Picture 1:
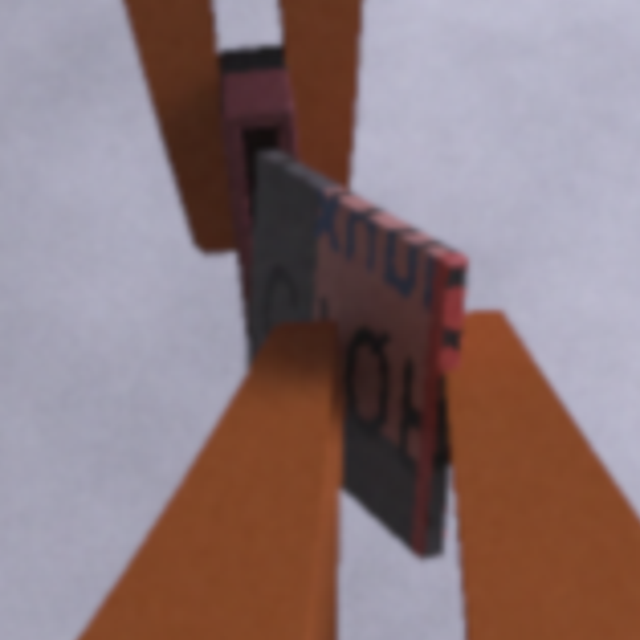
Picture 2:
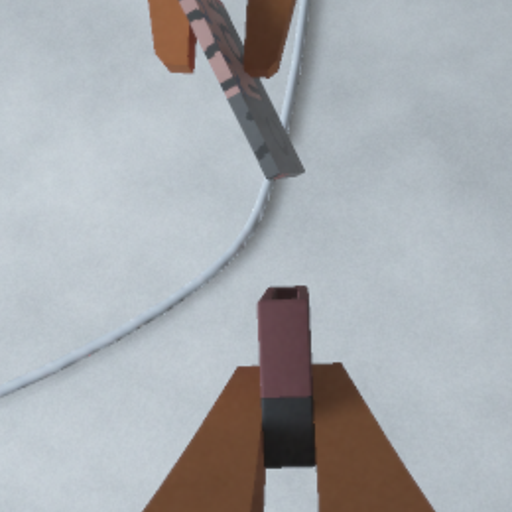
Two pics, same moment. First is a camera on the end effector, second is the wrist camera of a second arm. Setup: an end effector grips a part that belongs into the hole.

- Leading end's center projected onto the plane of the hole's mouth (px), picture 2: (293, 294)
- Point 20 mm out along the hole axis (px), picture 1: (280, 330)

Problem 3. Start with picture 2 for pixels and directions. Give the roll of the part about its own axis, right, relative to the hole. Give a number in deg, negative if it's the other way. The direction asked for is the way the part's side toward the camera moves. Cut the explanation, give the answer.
-10

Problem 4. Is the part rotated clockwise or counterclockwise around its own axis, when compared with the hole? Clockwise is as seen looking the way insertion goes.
Clockwise
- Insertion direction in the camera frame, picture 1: [-0.09, -0.30, 0.95]

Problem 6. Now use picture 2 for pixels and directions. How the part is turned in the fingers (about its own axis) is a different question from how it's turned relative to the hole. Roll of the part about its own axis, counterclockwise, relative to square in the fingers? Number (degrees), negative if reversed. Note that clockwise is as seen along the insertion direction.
-9
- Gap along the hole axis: 18 mm

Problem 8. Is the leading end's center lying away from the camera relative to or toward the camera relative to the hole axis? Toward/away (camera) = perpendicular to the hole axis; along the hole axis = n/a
Toward

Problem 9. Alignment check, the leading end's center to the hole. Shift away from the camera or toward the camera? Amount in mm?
Away, 5 mm
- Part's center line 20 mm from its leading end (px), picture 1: (366, 355)
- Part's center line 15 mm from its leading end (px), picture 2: (245, 88)

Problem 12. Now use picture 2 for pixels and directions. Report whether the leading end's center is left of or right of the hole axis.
Right

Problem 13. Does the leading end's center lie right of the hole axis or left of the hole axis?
Right
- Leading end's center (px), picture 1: (260, 277)
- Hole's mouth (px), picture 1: (271, 244)
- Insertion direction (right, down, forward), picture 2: [0.04, 1.00, 0.02]
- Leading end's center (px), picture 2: (288, 175)

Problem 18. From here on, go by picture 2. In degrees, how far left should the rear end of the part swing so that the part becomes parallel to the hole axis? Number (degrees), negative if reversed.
-24
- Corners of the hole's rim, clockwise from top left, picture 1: (240, 130), (278, 126), (300, 352), (264, 356)
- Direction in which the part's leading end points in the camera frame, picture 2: [0.44, 0.90, 0.03]
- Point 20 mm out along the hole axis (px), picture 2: (280, 167)
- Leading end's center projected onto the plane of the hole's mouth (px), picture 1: (253, 203)
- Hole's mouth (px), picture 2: (285, 292)

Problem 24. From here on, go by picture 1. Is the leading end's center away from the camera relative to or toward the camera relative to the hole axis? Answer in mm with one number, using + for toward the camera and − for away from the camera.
5

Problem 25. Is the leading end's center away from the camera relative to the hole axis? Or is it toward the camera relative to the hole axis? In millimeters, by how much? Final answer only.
Toward, 5 mm

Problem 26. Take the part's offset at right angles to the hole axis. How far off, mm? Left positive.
1 mm

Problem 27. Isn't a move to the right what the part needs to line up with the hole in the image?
Yes
